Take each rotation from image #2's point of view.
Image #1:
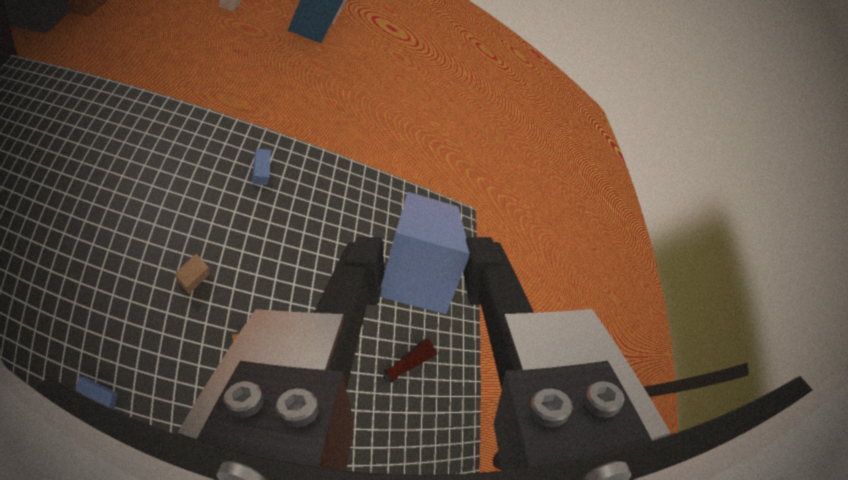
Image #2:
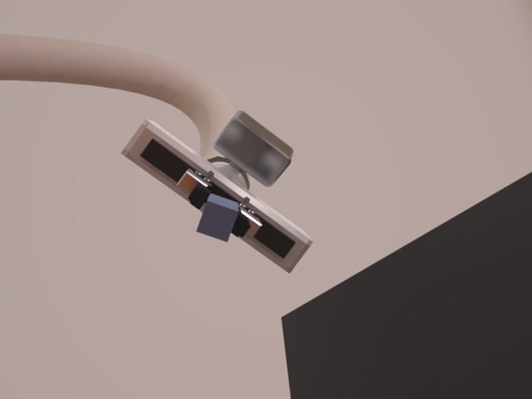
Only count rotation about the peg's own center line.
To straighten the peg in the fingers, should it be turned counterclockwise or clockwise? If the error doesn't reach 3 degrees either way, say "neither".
Clockwise
